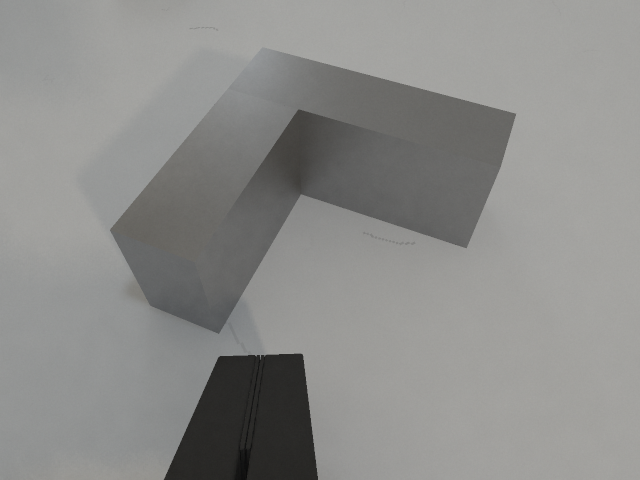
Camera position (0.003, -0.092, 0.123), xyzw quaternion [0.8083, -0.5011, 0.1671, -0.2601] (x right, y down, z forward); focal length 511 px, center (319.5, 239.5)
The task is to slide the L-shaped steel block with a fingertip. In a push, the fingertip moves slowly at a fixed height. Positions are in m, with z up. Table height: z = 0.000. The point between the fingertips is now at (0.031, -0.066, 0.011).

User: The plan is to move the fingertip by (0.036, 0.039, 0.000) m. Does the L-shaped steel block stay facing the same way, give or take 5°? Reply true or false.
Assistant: false
